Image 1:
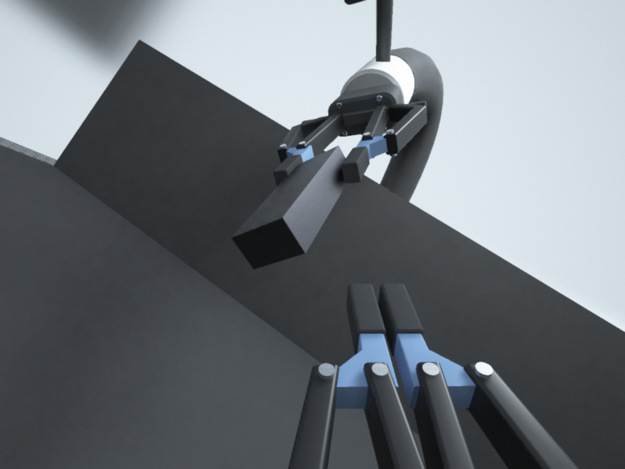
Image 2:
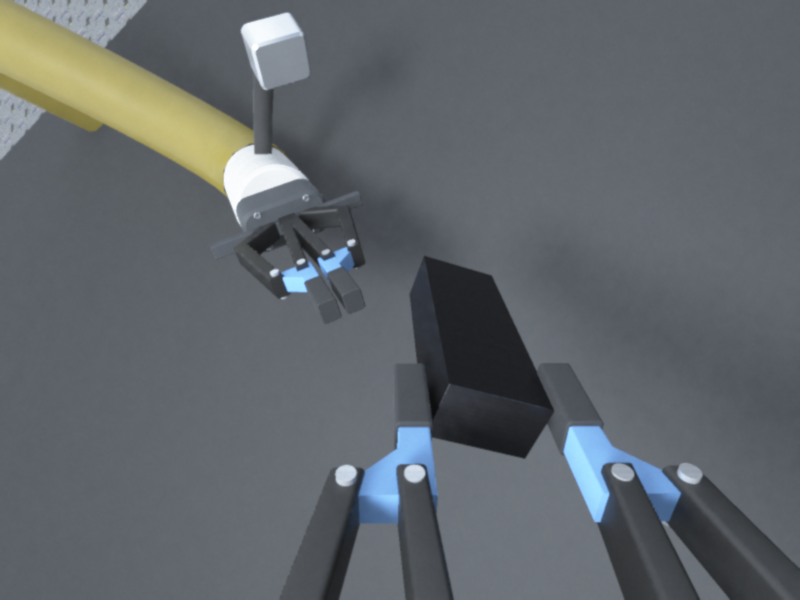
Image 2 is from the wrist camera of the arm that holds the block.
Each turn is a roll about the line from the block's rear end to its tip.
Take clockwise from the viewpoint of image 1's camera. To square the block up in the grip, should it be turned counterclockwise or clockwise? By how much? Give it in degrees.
clockwise, 17°
